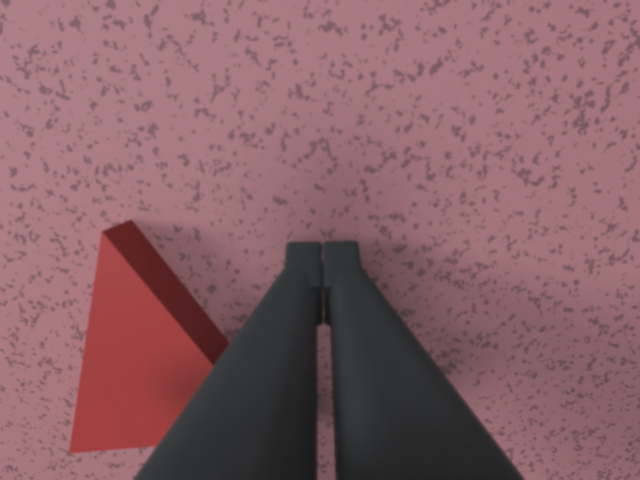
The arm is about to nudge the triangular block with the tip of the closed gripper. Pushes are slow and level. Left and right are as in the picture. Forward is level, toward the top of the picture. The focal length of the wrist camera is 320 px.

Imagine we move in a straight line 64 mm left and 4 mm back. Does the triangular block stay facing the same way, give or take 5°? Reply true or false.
false

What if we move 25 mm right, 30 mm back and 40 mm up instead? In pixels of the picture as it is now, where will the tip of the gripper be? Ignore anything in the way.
[436, 452]

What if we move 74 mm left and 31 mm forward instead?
[65, 162]
